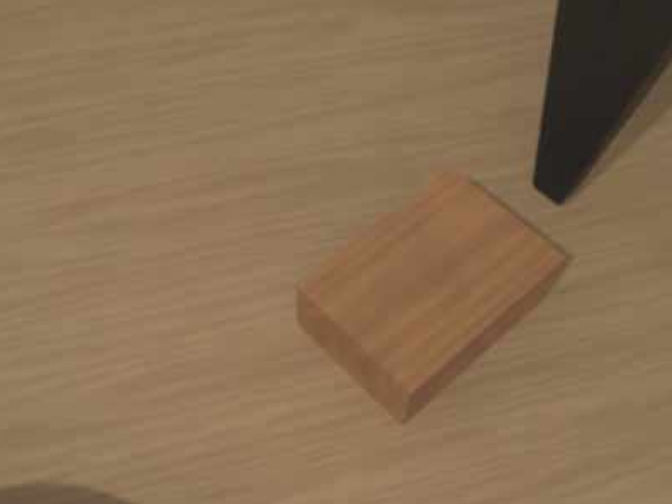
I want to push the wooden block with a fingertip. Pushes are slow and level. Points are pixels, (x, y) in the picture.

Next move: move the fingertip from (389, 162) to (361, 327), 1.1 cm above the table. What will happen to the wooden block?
It slides, and turns counterclockwise by about 25° (seen from above).
